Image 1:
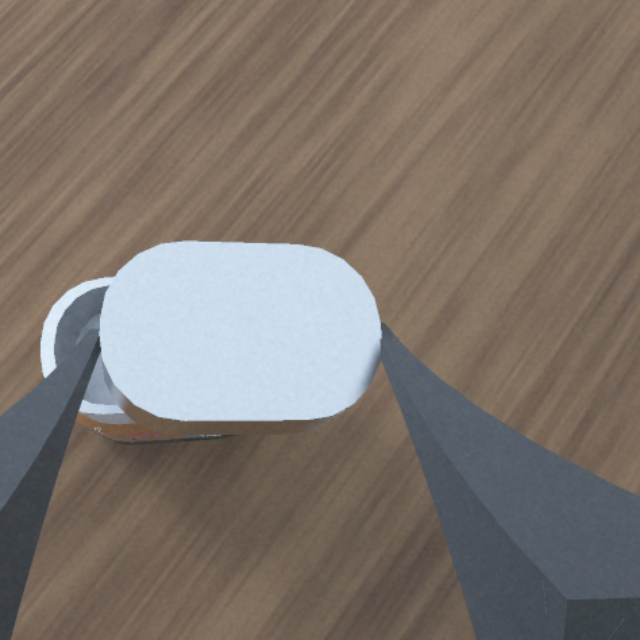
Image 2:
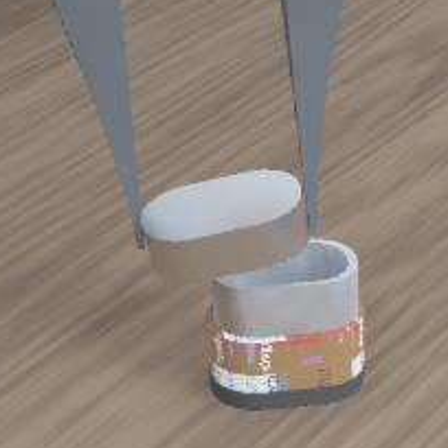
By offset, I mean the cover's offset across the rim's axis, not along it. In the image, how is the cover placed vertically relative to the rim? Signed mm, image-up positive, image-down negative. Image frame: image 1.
-4 mm
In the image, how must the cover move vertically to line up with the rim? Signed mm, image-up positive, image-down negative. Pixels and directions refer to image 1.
+4 mm
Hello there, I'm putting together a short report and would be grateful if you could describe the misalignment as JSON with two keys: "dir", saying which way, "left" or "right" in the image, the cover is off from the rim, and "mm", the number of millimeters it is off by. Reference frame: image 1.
{"dir": "right", "mm": 20}
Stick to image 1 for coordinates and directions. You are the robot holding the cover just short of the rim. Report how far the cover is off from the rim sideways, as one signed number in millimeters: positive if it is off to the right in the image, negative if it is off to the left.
+20 mm
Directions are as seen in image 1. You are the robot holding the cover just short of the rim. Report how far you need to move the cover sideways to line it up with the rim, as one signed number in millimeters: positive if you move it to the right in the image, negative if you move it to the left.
-20 mm
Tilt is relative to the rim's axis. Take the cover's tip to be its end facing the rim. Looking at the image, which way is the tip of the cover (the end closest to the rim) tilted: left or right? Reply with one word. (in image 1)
left
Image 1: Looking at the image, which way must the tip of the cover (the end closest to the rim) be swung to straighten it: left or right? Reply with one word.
right
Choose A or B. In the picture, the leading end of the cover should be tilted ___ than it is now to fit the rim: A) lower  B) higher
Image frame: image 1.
B
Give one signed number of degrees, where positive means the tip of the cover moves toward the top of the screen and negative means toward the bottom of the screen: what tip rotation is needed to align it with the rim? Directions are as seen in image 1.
3
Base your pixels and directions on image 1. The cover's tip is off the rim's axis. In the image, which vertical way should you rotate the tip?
Up
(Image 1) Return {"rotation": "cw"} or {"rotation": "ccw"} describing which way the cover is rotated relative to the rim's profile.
{"rotation": "cw"}
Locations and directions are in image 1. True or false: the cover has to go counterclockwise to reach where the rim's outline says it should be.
True.
